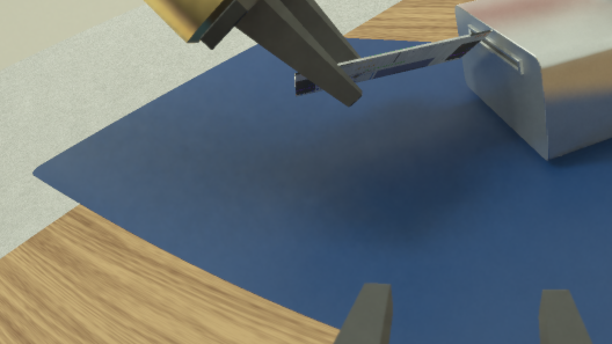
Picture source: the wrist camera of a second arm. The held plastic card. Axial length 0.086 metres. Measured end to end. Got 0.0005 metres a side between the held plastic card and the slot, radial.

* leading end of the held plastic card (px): (475, 45)
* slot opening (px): (491, 47)
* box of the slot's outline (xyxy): [469, 30, 516, 68]
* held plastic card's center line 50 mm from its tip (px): (373, 68)
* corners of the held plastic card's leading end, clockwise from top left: (461, 56), (491, 30), (492, 32), (461, 58)
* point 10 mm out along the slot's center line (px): (470, 53)
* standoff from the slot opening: 2.1 mm
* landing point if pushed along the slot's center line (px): (479, 44)
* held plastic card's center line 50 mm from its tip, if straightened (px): (373, 71)
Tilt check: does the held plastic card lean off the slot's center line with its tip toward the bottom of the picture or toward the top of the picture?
down
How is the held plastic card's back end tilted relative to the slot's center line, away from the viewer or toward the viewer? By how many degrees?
toward, 2°
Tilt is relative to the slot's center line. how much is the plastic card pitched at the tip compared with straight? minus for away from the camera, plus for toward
-2°
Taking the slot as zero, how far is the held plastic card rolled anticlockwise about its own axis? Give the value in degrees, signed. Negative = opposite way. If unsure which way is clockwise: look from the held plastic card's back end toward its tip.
30
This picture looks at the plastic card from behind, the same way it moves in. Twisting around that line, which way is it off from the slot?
Counterclockwise.
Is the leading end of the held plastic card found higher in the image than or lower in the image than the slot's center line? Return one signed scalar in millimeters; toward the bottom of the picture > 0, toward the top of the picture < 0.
-2.9
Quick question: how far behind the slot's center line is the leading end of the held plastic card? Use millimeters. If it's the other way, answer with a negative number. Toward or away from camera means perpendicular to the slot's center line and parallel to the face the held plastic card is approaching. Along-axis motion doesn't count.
15.3
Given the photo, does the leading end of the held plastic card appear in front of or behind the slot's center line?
behind
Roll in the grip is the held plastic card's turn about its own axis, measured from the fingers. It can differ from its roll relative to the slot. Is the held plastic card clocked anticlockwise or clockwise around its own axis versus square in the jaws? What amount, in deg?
anticlockwise, 29°
